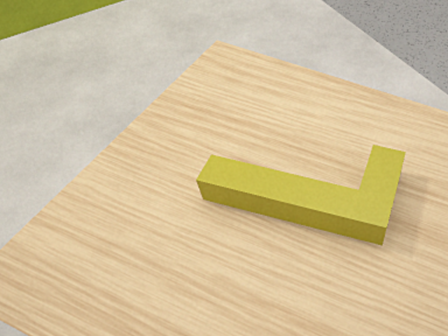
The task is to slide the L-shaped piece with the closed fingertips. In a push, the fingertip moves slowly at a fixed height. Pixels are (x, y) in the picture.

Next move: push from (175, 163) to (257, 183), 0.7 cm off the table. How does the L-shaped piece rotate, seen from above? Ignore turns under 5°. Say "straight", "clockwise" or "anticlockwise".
straight
